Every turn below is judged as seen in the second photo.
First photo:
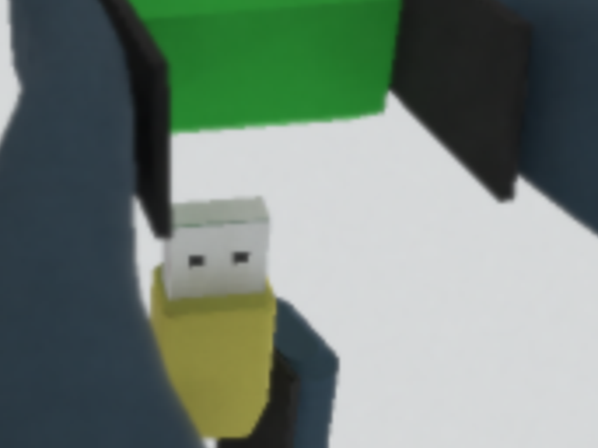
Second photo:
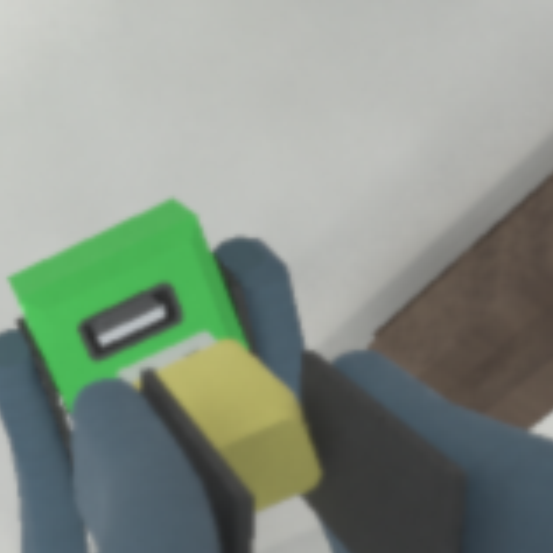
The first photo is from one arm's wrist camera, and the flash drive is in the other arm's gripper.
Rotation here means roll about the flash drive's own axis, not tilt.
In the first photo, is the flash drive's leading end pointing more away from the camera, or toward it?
Toward
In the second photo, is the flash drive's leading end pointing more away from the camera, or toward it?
Away
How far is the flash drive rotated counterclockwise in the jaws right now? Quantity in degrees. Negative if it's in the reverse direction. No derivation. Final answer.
19.7
